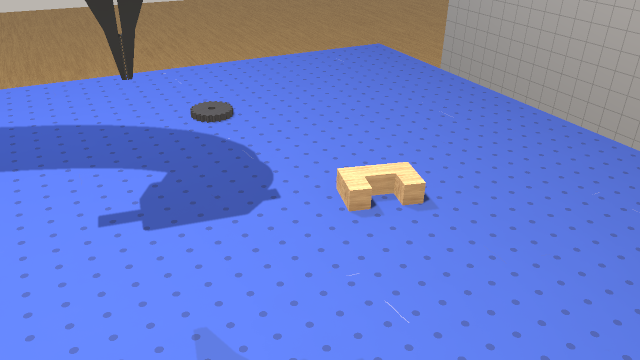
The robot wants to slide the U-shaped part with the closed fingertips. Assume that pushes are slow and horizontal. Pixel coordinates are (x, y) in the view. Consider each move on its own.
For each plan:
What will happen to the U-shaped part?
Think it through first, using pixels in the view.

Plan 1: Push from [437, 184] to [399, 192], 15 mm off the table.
Center of mass: [378, 184]
Looking along the push, its line passes 27 mm left of the center of mass.
Pushing on the left turns it clockwise.
Answer: It slides, and turns clockwise by about 25° (seen from above).

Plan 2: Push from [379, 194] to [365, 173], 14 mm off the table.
Center of mass: [378, 184]
Looking along the push, its line passes 8 mm left of the center of mass.
Pushing on the left turns it clockwise.
Answer: It slides, and turns clockwise by about 20° (seen from above).
